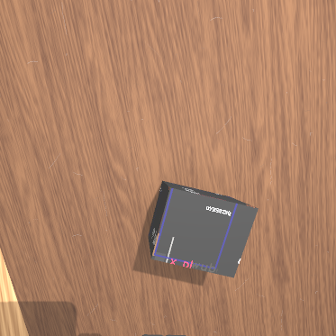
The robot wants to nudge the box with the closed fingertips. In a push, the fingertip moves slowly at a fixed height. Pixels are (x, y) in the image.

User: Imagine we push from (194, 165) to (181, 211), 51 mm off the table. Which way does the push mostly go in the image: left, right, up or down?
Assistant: down

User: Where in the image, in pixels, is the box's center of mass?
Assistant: (194, 224)

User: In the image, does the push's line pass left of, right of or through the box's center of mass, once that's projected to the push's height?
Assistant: Left of it

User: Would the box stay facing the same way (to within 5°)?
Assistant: No.
